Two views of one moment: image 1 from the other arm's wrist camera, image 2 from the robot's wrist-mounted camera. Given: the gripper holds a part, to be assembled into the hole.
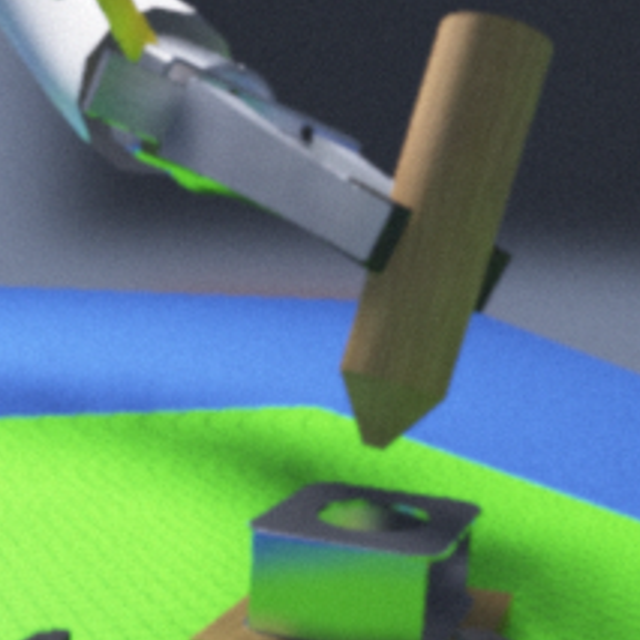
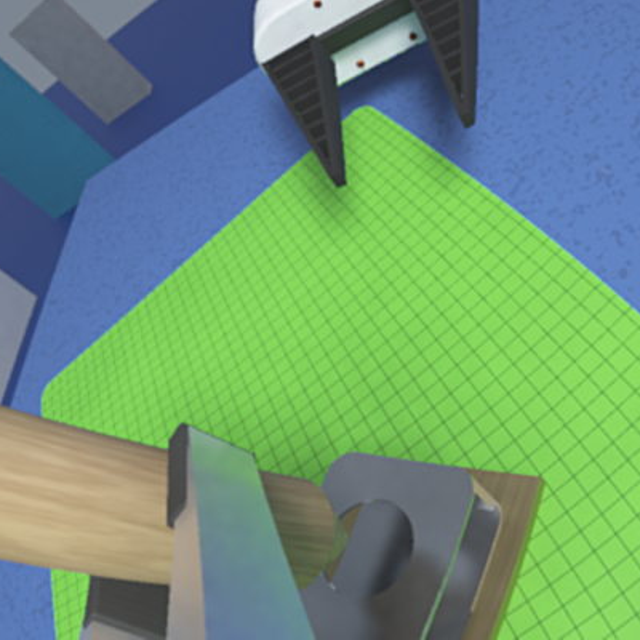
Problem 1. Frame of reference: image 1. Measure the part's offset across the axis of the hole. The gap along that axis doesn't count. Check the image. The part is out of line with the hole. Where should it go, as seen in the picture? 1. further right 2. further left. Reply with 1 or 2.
1

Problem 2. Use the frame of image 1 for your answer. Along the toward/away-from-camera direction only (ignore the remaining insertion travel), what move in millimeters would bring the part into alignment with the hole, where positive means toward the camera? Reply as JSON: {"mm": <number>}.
{"mm": 3}

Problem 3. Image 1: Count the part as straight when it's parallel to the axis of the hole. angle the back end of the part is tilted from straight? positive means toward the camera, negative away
-11°

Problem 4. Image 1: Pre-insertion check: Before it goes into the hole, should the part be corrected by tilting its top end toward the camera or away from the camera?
Its top end should be tilted 11° toward the camera.

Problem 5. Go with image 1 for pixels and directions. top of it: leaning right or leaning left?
right

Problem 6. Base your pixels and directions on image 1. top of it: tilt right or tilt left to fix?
left

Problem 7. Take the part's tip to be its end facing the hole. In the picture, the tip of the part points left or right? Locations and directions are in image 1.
left
